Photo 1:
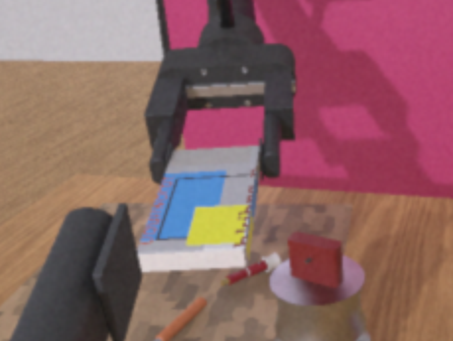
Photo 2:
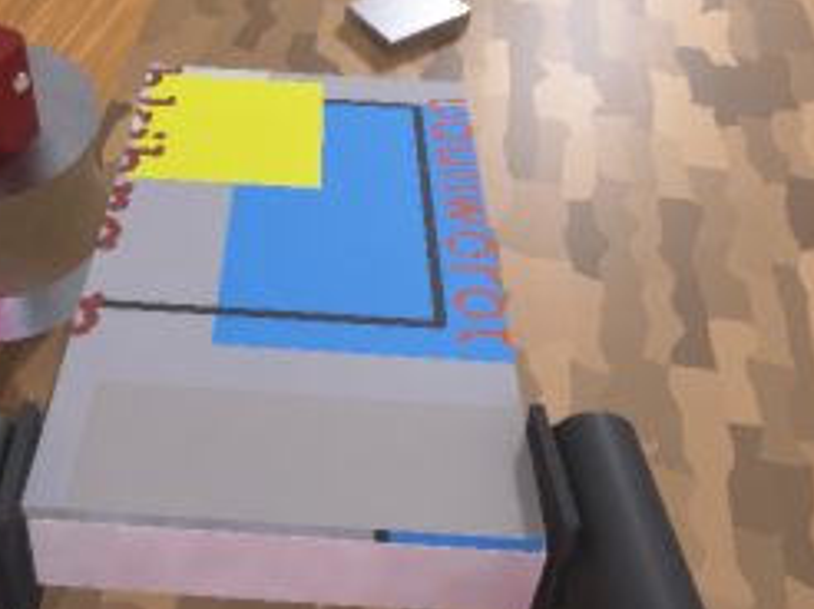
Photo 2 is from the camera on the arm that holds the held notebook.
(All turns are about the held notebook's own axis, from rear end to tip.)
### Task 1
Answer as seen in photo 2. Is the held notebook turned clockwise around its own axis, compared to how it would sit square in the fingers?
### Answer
Yes

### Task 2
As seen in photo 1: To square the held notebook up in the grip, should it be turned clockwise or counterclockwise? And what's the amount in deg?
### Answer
2 deg clockwise

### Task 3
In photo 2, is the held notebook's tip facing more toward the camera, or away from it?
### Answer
Away
